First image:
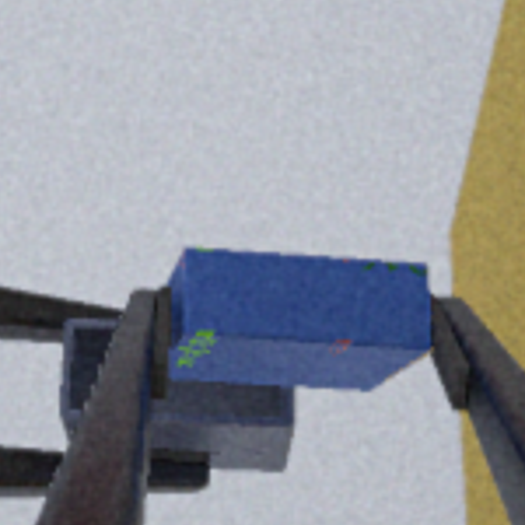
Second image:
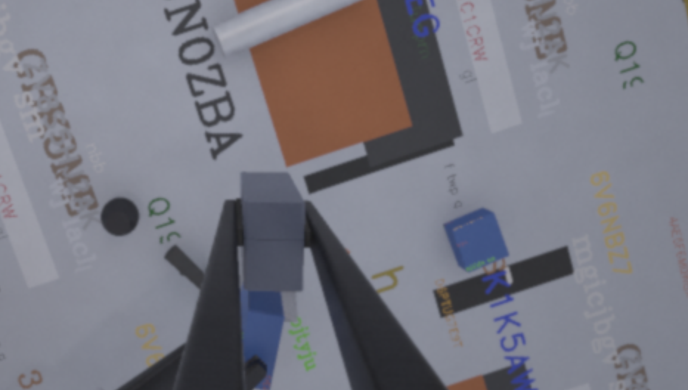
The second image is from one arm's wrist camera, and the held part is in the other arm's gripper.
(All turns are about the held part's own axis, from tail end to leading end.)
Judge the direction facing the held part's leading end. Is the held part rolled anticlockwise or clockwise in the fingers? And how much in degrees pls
0°
